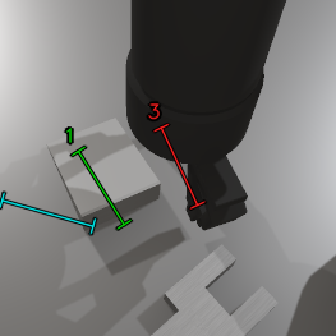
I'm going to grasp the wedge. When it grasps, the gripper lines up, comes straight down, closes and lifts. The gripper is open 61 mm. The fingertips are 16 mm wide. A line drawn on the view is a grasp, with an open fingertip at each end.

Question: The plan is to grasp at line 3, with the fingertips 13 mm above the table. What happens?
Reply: The fingers miss it, and close on air.
